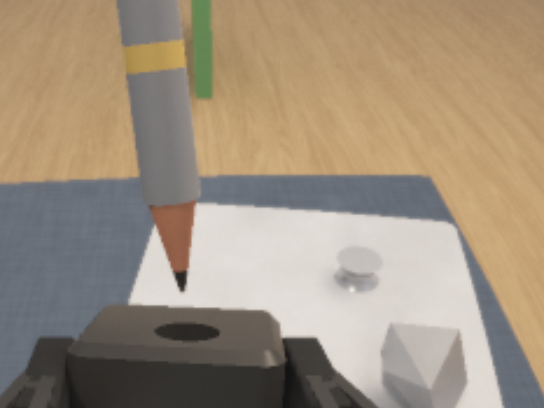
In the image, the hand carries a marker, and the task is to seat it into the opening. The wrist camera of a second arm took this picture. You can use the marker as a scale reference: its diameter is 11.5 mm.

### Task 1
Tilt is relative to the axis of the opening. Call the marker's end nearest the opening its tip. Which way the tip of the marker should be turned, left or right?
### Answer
It should be turned to the left.

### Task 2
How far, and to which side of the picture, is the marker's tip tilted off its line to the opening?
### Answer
7.4° to the right

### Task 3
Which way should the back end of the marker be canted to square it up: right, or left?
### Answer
It should be canted right.

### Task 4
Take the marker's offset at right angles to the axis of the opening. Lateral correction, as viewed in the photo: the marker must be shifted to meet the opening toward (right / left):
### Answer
Right

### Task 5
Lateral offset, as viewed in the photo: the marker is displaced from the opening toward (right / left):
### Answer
Left

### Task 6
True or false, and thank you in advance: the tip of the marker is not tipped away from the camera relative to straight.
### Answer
False

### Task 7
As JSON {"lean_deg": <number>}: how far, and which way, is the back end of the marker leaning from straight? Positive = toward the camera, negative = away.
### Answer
{"lean_deg": 8.2}

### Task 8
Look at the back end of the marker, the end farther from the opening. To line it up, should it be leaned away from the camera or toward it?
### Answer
Away
